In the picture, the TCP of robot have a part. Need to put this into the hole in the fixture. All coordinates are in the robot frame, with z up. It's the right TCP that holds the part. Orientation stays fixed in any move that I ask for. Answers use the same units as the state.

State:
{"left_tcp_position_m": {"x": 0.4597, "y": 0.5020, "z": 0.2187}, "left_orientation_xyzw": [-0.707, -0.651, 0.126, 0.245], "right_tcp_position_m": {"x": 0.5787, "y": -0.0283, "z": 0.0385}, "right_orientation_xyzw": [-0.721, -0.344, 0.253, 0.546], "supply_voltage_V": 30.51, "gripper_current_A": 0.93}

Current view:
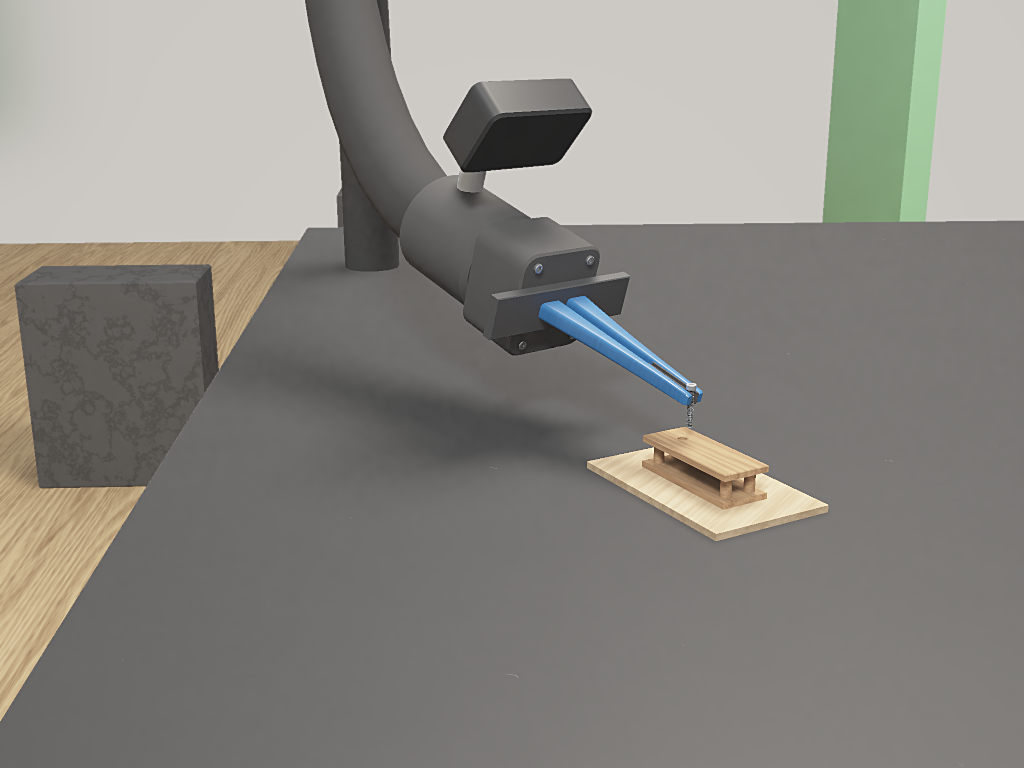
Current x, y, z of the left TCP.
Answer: {"x": 0.4597, "y": 0.5020, "z": 0.2187}
